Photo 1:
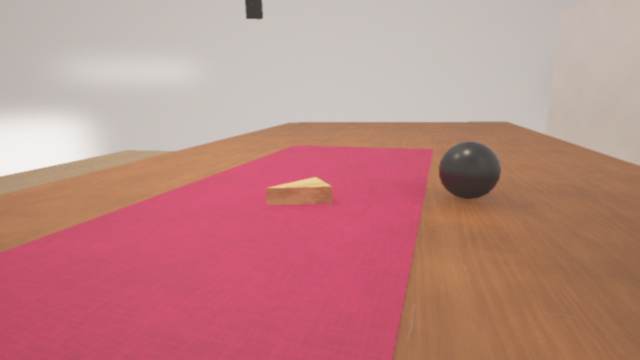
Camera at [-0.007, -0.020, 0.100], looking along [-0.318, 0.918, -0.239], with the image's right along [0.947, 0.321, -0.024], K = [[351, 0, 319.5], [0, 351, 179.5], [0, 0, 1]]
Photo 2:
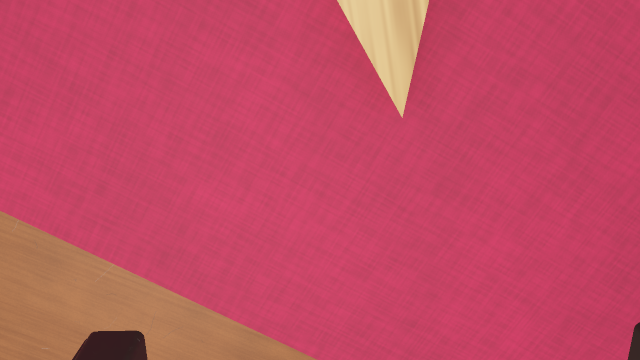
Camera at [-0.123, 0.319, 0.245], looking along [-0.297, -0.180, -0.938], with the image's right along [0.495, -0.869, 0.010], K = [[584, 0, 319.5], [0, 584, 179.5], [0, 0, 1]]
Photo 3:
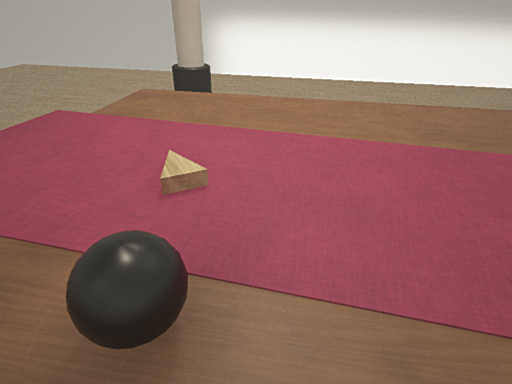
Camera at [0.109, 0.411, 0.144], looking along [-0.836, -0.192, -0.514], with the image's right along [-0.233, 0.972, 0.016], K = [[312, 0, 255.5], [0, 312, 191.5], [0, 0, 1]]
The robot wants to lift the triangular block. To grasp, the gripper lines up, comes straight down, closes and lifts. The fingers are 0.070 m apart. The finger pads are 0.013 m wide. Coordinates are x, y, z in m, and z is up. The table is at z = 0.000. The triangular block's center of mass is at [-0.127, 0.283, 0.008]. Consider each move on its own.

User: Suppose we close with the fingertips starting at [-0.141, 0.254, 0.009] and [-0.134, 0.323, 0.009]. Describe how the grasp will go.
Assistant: It's held firmly, and lifts cleanly.

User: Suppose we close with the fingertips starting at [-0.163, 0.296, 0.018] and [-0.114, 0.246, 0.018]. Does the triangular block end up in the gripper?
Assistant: No
